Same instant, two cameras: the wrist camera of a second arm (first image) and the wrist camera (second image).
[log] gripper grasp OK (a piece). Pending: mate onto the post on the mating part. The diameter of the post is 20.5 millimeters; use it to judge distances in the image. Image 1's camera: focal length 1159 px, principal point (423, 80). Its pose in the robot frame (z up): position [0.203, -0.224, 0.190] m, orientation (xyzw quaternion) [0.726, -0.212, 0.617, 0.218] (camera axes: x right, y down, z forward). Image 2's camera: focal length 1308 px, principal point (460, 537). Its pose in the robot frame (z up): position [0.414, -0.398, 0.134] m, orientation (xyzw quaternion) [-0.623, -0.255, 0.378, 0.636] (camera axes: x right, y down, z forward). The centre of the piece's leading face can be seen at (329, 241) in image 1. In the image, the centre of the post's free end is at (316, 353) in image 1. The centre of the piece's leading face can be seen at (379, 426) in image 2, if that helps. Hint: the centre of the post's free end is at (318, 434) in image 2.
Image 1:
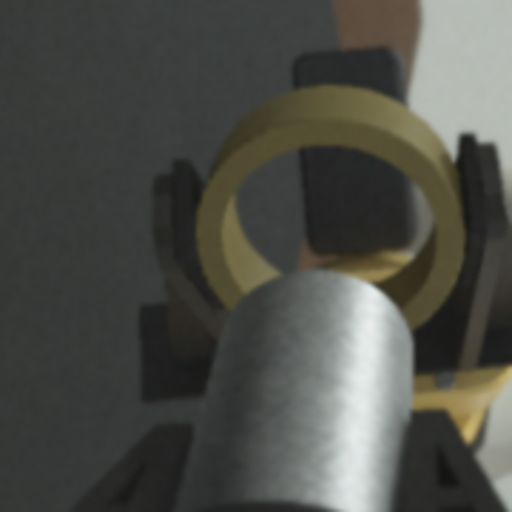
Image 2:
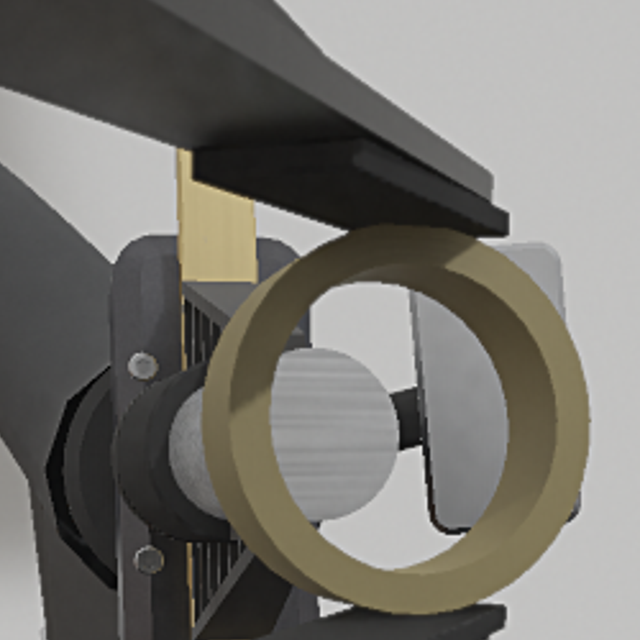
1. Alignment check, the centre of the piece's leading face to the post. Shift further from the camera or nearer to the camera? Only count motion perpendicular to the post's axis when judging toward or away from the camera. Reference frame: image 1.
nearer

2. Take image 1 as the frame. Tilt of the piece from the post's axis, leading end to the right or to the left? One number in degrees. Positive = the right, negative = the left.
0.0

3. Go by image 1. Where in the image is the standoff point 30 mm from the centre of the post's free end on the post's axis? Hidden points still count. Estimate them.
(335, 214)

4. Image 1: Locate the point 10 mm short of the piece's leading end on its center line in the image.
(335, 204)

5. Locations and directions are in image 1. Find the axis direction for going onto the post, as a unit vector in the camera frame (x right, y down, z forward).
[0.00, 0.39, -0.92]

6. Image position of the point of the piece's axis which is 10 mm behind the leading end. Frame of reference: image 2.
(418, 419)

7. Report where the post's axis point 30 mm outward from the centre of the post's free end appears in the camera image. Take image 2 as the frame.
(414, 415)

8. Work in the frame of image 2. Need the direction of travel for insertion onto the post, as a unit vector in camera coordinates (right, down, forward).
[-0.41, -0.01, 0.91]

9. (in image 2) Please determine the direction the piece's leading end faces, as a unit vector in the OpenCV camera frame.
[-0.41, -0.01, 0.91]

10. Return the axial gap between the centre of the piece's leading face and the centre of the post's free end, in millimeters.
28

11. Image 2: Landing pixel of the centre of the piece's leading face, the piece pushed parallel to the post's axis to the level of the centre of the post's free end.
(293, 442)

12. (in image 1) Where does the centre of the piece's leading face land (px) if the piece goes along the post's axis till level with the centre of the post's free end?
(310, 377)
